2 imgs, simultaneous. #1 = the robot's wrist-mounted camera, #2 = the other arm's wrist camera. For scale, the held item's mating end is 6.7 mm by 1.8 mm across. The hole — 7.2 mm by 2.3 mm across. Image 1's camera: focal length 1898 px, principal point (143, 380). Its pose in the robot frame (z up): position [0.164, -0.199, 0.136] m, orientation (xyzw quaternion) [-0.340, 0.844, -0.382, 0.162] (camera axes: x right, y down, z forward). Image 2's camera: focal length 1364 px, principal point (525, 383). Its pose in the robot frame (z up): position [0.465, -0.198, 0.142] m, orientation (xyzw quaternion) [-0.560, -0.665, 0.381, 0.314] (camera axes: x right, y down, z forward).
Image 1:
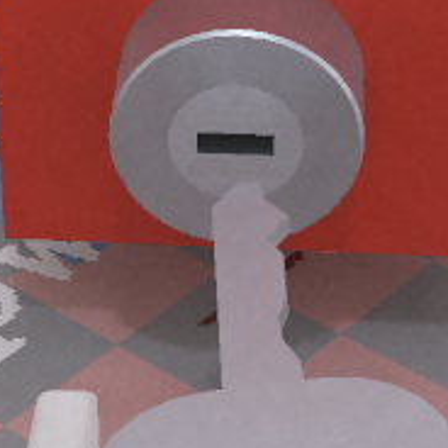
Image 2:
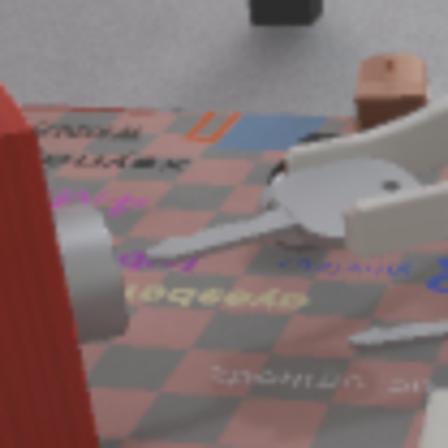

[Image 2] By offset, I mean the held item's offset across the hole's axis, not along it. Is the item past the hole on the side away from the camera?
Yes

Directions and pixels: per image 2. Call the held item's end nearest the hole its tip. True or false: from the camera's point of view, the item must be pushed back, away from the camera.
False

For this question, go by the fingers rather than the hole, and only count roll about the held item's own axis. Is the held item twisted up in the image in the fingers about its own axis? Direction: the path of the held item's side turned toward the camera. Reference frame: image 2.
No

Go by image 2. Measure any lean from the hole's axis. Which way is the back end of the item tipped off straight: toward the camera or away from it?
The back end is tipped away from the camera.

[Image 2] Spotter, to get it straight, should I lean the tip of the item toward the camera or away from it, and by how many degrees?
Away from the camera, 5°

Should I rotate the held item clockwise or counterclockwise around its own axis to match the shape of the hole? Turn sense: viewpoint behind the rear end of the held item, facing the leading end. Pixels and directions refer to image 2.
Clockwise

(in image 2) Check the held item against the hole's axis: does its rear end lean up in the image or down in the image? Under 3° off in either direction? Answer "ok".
ok

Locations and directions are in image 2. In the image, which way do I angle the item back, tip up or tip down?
Tip up
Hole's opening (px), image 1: (235, 143)
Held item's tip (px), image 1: (248, 190)
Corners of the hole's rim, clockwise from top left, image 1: (197, 132), (274, 134), (273, 155), (197, 152)
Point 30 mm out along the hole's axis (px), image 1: (217, 349)
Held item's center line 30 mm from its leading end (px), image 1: (267, 411)
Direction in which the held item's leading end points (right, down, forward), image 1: [-0.01, -0.65, 0.76]
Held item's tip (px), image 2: (147, 256)
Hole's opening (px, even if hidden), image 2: (108, 269)
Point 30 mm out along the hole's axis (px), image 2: (268, 233)
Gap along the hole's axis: 8 mm
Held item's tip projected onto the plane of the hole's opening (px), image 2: (105, 265)
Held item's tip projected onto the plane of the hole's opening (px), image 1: (252, 144)
